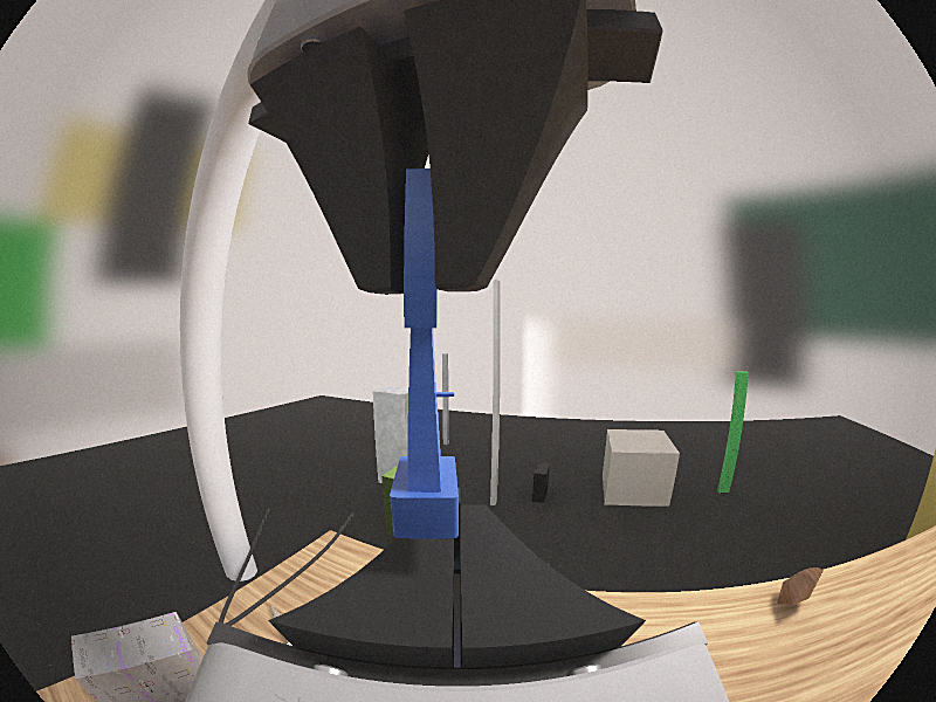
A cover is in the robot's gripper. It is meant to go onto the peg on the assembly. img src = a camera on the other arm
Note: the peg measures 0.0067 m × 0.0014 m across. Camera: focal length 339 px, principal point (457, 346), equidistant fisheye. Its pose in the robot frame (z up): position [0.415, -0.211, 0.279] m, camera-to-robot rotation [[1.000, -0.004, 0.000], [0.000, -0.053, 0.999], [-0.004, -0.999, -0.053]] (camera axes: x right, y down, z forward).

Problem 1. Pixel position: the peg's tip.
(457, 494)
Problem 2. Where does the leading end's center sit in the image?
(427, 513)
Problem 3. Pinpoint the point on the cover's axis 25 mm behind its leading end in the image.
(423, 389)
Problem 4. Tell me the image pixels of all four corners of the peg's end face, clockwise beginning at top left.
(454, 486), (460, 486), (460, 502), (453, 502)
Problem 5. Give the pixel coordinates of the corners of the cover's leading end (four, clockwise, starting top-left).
(402, 492), (454, 492), (458, 539), (393, 539)
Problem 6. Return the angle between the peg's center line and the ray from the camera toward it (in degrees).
59
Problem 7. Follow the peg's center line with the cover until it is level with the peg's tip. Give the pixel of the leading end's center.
(427, 514)
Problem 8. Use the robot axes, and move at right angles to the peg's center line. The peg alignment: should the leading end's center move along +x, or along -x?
+x
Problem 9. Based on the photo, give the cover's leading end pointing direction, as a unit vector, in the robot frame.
[0.00, 0.05, -1.00]
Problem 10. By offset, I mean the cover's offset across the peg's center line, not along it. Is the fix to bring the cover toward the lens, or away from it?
Away from the lens, 7.8 mm.
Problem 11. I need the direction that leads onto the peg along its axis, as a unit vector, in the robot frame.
[0.00, 0.05, -1.00]
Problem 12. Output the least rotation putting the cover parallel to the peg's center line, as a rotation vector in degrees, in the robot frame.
[0, 0, 0]
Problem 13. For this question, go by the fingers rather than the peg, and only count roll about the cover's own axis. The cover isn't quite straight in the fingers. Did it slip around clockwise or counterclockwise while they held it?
It slipped around counterclockwise, 21 degrees.
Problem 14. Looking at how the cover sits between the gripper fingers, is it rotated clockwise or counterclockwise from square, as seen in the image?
Counterclockwise
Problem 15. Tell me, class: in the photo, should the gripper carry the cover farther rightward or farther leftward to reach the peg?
It should carry it farther rightward.
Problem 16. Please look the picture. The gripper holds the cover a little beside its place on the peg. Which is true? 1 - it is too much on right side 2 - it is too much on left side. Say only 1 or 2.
2
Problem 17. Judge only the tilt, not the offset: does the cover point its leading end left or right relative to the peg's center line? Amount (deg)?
0°
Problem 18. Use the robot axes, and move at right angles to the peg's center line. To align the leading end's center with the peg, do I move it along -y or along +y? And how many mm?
8.1 mm +y
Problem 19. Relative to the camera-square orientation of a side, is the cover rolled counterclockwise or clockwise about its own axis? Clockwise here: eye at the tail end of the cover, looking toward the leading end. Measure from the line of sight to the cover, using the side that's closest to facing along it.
Clockwise
